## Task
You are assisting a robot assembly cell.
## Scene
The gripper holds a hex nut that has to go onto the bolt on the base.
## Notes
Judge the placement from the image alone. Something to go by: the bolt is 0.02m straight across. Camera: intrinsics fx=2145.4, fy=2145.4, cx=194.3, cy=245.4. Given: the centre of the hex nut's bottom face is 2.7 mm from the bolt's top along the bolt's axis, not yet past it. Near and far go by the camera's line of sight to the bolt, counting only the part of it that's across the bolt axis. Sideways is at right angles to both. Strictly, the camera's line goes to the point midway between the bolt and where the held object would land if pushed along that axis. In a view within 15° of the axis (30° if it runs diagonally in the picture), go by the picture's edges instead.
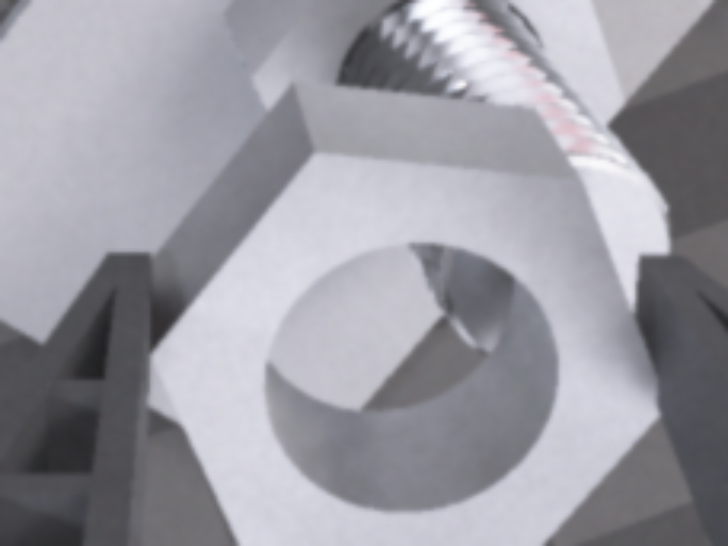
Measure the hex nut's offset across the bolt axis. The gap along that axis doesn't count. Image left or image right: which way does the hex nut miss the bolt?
Image left
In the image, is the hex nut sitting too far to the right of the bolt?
No
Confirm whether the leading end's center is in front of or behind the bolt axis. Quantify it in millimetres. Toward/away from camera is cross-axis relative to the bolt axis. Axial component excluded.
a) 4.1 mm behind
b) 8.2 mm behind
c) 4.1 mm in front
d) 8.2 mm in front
d
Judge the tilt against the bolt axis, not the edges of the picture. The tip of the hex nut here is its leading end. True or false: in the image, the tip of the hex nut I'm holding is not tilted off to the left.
True
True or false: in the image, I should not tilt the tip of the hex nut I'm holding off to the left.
False
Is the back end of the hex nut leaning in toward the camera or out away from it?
toward
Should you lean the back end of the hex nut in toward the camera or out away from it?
away
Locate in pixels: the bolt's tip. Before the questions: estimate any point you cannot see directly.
(559, 268)
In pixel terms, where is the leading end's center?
(381, 289)
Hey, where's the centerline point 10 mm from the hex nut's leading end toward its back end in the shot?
(398, 341)
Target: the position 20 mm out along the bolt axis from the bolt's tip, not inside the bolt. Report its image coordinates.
(645, 397)
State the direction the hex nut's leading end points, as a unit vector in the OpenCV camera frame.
[-0.05, -0.36, 0.93]
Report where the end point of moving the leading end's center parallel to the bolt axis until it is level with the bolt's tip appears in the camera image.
(373, 273)
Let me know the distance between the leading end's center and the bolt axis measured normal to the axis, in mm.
15.4
